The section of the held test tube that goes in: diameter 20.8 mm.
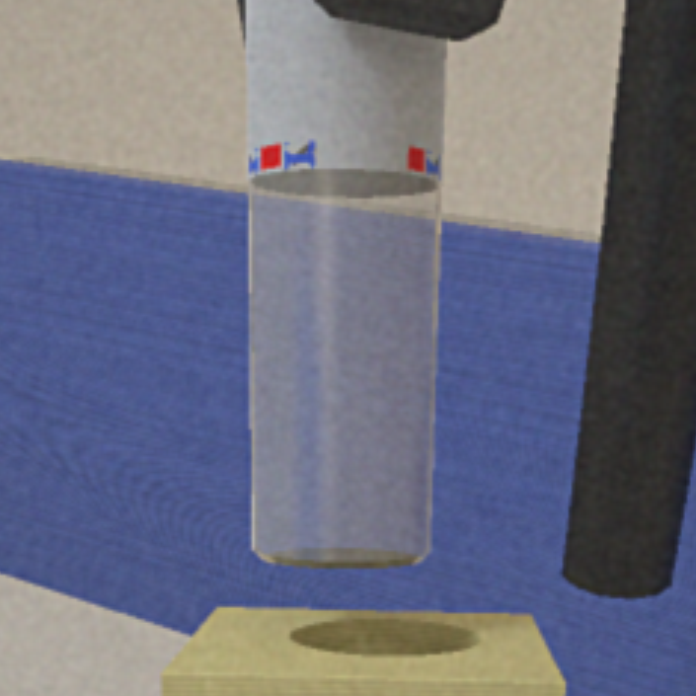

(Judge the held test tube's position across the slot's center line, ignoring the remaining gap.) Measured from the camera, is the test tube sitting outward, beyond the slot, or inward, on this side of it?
Outward

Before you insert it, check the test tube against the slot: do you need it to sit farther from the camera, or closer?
Closer

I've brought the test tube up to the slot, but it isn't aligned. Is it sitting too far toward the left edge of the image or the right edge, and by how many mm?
The left edge, 5.2 mm
